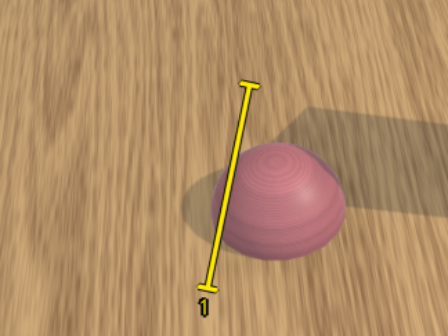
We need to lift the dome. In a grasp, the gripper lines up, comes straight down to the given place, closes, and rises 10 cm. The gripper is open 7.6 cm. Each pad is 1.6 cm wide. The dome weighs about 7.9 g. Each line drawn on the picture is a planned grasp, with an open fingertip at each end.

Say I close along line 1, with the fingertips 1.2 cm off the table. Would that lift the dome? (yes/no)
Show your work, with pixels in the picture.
Open fingertips: (207, 288) and (249, 85)
Way in: clear.
The fingers overlap it by 0.6 cm from their tips.
They meet a corner or a slope.
That's too steep for friction to hold.
Answer: no
